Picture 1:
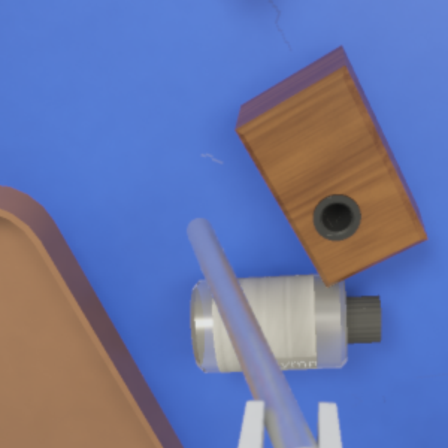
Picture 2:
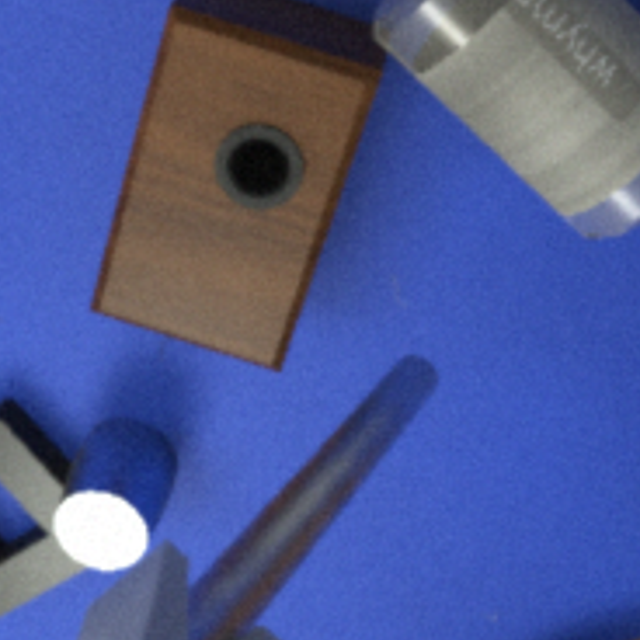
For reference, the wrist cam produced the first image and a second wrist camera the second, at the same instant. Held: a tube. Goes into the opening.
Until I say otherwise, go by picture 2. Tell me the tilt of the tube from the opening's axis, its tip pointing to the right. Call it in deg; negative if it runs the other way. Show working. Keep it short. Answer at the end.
Tip at (414, 378)
50 mm back along its center line: (321, 489)
If it were straight, that would be at (396, 567)
The difference has a component of 92.0 px to the left
At about 7.79 px/mm, that's 92.0 / 7.79 = 11.8 mm
Its rear end leans asin(11.8 / 50) = 14° that way, so its tip points to the right
Answer: 14
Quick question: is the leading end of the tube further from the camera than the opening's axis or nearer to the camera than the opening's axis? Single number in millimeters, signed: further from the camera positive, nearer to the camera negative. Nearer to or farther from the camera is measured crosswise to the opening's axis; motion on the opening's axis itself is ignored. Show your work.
Picture 2: tip at (414, 378), opening at (258, 168)
Picture 1: tip at (199, 230), opening at (336, 218)
Let g be the gap along the axis, d the offset away from picture 2's camera, and s the offset to the right in picture 2
s ≈ 32.0 mm
In picture 2 it looks 21.3 mm out along the axis: 0.38 g + 0.91 d - 0.18 s = 21.3
In picture 1 it looks -0.8 mm out along the axis: 0.39 g - 0.81 d + 0.44 s = -0.8
Solving: g = 12.6 mm, d = 24.5 mm
Answer: 24.5
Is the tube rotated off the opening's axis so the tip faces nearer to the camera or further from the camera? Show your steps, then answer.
Tip at (414, 378)
50 mm back along its center line: (321, 489)
If it were straight, that would be at (396, 567)
The difference has a component of 50.8 px nearer to the camera
At about 6.28 px/mm, that's 50.8 / 6.28 = 8.1 mm
Its rear end leans asin(8.1 / 50) = 9° that way, so its tip points further from the camera
Answer: Further
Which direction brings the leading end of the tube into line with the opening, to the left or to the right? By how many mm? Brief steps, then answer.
Tip at (414, 378), opening at (258, 168)
Gap along the axis ≈ 12.6 mm
Pushed straight in, it lands at (418, 341)
Its miss has a component of 194.3 px to the right
Scale that way ≈ 6.07 px/mm
Offset = 194.3 / 6.07 = 32.0 mm
Answer: Left, 32.0 mm
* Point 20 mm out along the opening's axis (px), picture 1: (339, 247)
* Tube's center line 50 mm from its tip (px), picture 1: (236, 313)
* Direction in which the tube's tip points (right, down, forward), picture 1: [-0.25, -0.58, 0.77]
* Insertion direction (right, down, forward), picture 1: [0.04, -0.61, 0.79]
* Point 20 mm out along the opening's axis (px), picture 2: (238, 216)
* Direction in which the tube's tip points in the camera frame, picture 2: [0.30, -0.22, 0.93]
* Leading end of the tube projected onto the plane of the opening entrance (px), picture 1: (204, 213)
